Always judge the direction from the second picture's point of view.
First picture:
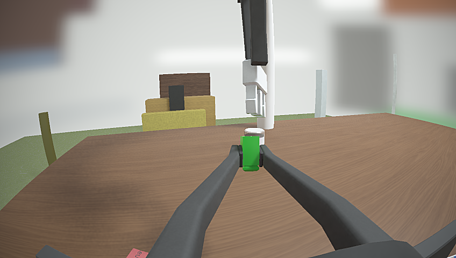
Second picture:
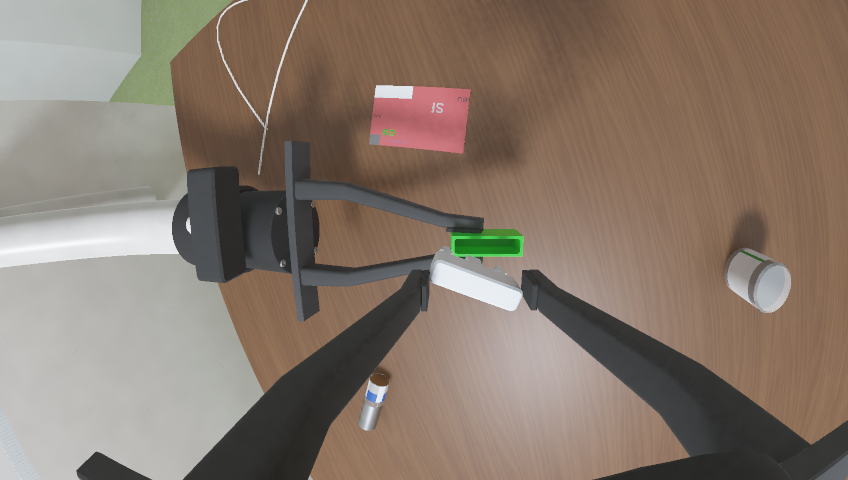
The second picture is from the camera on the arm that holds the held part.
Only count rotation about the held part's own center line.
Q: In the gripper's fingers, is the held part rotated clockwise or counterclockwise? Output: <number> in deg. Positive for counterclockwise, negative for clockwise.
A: -21
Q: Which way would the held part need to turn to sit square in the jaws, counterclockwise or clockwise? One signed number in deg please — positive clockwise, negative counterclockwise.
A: -21
